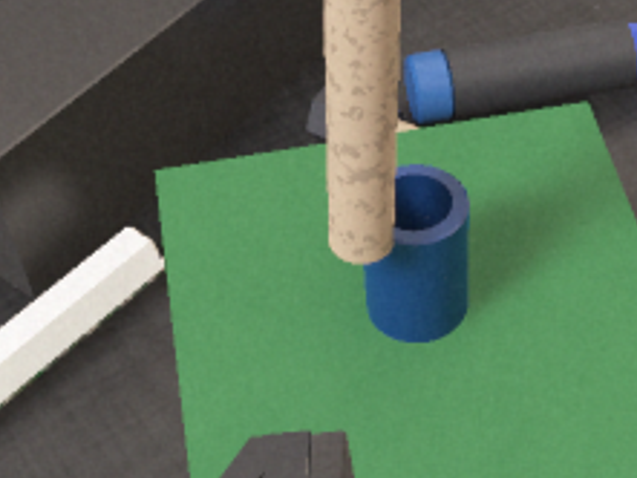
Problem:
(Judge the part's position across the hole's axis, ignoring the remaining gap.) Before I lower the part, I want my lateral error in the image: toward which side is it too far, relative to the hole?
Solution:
The left.
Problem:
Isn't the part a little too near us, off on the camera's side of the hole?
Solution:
Yes
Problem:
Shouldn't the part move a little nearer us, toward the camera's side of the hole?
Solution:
No
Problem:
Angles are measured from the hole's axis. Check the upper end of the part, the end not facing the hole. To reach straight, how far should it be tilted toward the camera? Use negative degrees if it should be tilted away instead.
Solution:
2°
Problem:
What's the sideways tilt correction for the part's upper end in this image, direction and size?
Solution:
Left, 3°
